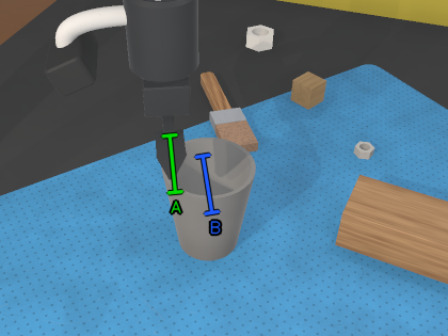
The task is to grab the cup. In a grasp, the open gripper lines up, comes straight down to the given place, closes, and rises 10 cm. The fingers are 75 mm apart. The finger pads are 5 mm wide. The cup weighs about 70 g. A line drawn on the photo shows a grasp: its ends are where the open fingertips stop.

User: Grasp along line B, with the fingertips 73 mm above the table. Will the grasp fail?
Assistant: Yes.
